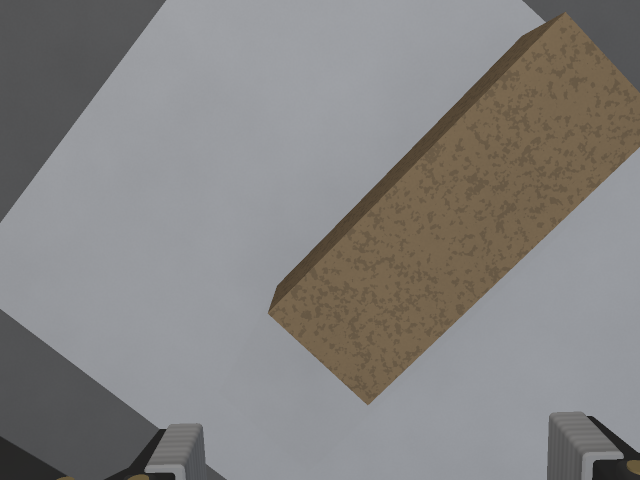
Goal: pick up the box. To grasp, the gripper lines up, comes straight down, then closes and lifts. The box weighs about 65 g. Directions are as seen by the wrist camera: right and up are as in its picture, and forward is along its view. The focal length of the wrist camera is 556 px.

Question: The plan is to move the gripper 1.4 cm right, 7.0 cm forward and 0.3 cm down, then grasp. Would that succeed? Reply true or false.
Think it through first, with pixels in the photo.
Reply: Open fingertips: (282, 399) and (509, 392)
Their height above the table: 2.7 cm
Way in: clear.
The fingers overlap it by 1.1 cm from their tips.
They meet a corner or a slope.
That's too steep for friction to hold.
Answer: false
